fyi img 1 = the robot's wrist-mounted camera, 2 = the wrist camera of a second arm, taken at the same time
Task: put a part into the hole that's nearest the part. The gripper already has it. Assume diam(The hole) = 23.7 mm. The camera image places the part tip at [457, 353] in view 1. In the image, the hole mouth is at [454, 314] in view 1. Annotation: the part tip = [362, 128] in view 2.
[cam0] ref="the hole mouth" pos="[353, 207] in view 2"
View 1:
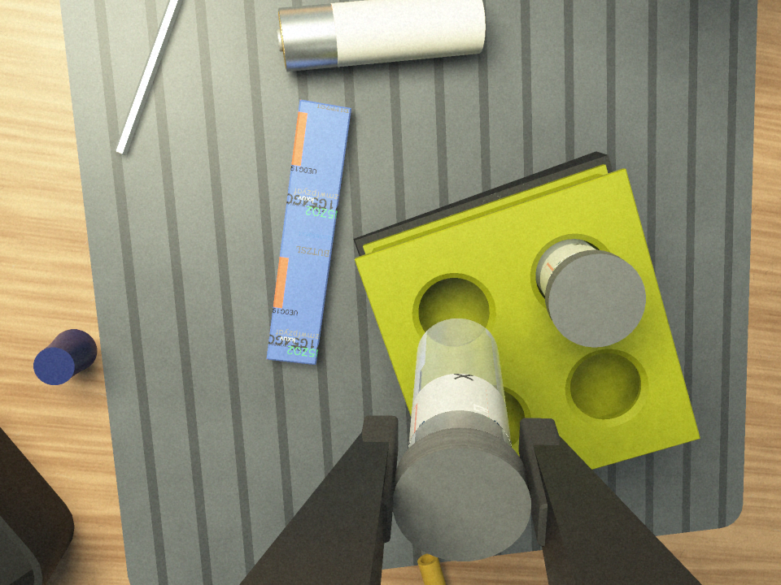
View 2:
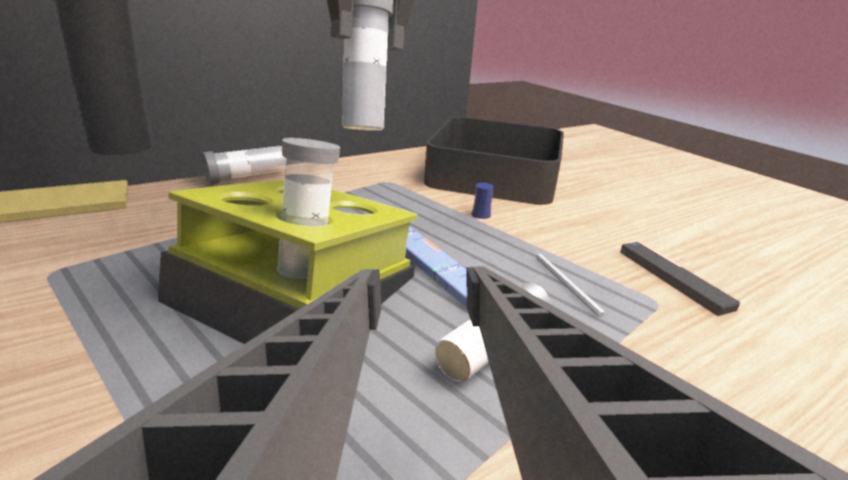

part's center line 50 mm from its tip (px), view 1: [460, 459]
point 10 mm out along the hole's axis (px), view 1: [454, 321]
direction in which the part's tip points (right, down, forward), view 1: [0.06, -0.38, 0.92]
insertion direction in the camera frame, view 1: [0.05, -0.22, 0.97]
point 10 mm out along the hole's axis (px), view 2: [355, 190]
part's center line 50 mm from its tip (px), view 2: [366, 29]
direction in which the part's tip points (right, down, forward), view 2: [-0.06, 0.98, 0.17]
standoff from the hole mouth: 44 mm
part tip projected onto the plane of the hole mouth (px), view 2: [353, 207]
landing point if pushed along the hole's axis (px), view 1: [453, 314]
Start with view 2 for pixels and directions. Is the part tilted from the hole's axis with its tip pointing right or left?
right
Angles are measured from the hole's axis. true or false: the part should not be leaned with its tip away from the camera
false
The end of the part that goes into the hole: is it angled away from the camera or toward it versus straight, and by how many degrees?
Toward the camera, 8°
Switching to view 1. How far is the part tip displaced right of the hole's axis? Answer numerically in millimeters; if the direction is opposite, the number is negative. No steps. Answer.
0
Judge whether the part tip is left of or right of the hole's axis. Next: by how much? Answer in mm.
0 mm
